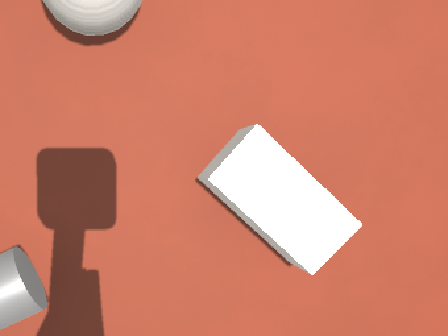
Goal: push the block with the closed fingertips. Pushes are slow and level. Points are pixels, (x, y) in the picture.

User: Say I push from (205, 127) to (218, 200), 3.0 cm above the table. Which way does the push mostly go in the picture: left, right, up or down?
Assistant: down

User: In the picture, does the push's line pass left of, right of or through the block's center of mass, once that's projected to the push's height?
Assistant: Left of it

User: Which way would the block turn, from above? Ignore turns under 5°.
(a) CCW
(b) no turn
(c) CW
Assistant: a
